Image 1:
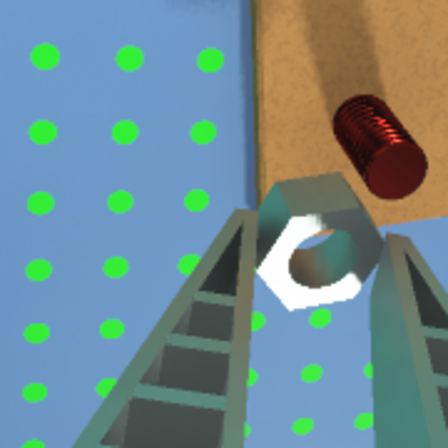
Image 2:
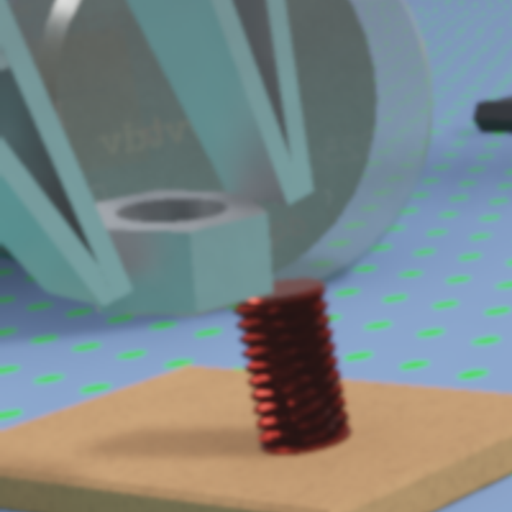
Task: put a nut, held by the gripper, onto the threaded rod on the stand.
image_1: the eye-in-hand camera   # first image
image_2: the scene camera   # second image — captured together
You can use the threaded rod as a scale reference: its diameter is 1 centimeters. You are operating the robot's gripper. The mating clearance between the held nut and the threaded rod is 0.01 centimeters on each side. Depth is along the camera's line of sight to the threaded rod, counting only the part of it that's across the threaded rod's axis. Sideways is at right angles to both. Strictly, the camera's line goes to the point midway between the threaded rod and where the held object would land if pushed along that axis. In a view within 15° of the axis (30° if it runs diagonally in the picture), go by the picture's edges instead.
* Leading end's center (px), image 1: (305, 220)
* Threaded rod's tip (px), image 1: (397, 172)
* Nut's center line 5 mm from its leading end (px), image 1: (316, 243)
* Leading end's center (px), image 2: (179, 292)
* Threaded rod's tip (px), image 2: (277, 288)
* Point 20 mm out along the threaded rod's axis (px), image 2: (243, 105)
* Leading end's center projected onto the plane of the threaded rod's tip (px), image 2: (186, 327)
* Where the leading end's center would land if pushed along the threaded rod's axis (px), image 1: (299, 208)
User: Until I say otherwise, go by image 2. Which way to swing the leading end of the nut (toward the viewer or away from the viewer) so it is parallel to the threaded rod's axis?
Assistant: Toward
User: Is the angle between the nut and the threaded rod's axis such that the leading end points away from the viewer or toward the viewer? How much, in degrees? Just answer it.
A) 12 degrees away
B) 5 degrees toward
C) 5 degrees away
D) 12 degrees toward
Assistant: C
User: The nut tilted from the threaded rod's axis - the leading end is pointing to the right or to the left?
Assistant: Left
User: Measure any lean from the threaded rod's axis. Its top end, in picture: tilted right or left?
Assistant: right
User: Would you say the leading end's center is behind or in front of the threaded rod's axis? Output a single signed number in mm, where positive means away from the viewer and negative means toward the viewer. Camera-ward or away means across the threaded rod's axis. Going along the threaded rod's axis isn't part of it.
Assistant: -12
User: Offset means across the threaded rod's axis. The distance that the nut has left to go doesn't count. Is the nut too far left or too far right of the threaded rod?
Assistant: left
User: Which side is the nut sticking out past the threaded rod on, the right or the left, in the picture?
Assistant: left
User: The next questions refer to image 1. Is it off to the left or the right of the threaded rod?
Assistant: left
